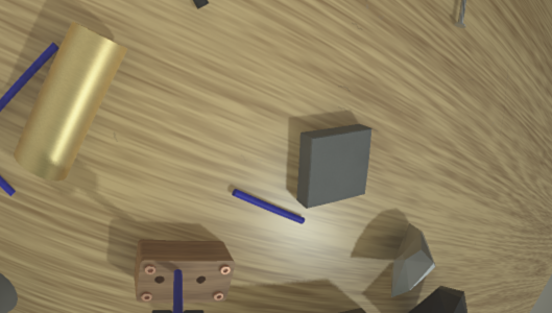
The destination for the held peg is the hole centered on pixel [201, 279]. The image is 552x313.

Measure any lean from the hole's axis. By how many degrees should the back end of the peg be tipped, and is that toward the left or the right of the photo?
8°, toward the right.

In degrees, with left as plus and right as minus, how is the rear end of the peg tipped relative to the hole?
+8°

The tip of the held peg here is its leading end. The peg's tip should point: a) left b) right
a

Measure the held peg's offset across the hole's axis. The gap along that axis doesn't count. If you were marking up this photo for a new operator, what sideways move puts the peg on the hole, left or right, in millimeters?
Right, 10.4 mm

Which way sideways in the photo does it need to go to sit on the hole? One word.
right

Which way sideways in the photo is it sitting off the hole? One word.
left

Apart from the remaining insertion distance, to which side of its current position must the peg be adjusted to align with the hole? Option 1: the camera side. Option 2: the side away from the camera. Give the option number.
2

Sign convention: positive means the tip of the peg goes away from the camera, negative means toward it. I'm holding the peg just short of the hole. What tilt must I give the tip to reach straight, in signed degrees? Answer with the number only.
-7

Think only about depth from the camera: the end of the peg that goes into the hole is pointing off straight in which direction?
Away from the camera
